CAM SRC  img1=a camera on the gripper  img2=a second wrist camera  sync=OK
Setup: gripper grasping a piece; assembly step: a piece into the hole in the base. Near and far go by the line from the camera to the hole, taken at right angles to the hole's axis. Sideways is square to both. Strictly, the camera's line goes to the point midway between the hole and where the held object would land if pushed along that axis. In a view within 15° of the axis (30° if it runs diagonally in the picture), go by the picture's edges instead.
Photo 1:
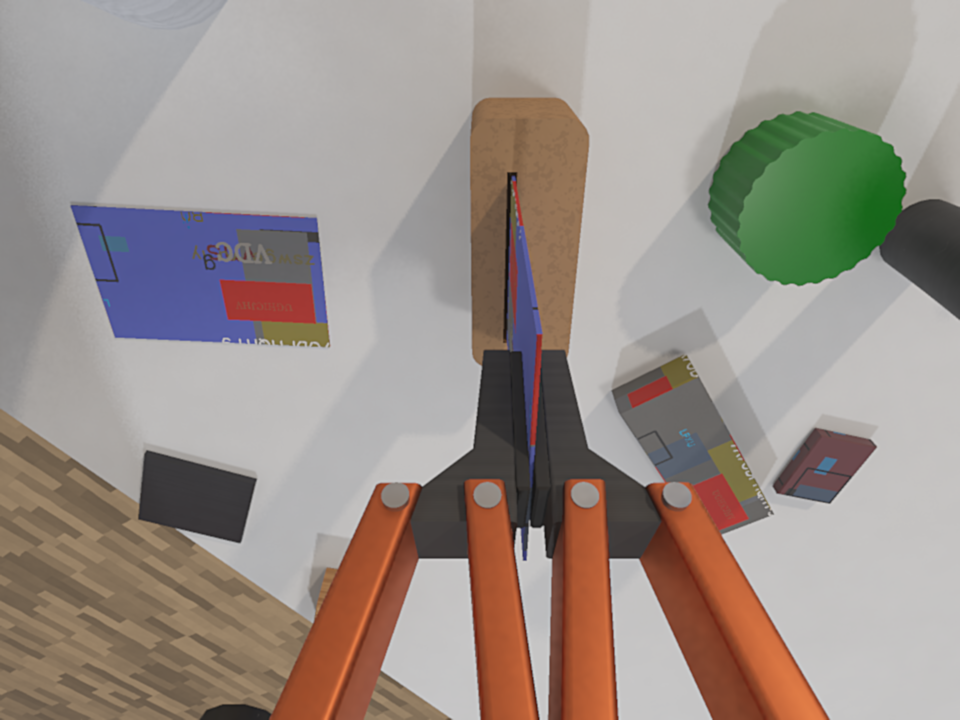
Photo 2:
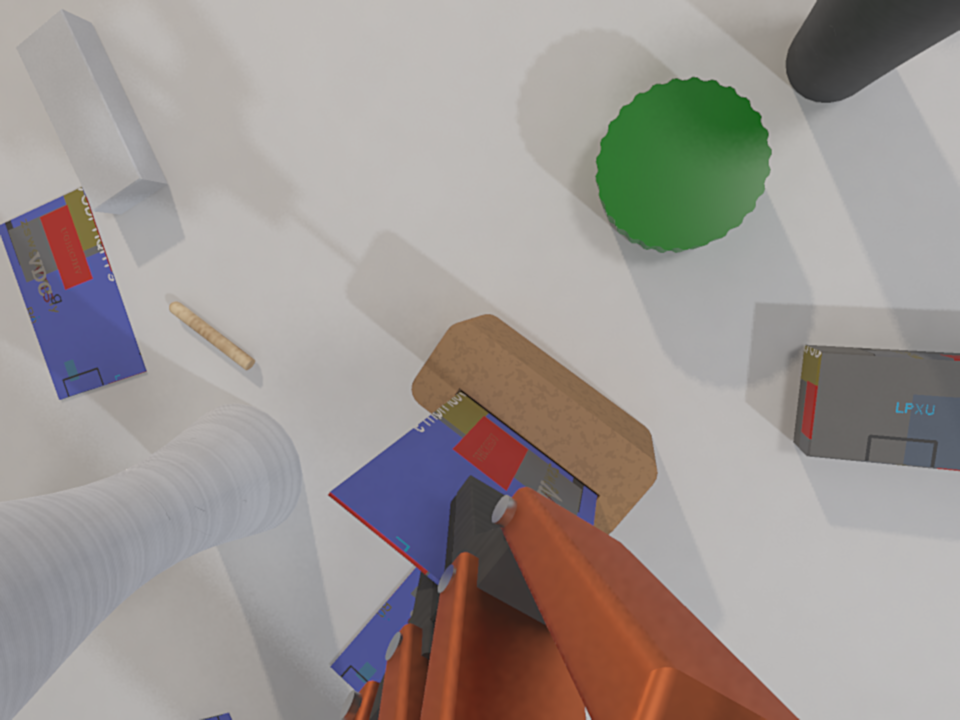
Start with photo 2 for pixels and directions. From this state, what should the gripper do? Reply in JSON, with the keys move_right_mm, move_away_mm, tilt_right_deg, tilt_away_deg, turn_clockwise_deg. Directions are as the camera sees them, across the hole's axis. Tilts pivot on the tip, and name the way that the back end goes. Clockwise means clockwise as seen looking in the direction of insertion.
{"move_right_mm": -0.1, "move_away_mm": 0.3, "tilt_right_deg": 0, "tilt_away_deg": 0, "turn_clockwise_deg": 0}
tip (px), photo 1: (510, 265)
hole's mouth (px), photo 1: (509, 265)
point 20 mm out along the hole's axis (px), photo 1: (512, 294)
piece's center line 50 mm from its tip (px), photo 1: (519, 354)
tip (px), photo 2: (526, 443)
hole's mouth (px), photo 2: (526, 444)
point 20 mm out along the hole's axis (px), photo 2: (514, 464)
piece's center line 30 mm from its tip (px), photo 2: (508, 476)
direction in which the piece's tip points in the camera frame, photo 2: [0.24, -0.14, 0.96]
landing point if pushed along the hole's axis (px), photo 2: (527, 443)
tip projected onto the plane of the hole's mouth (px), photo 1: (510, 265)
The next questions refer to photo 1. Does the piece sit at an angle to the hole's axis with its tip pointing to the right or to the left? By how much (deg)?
0 deg
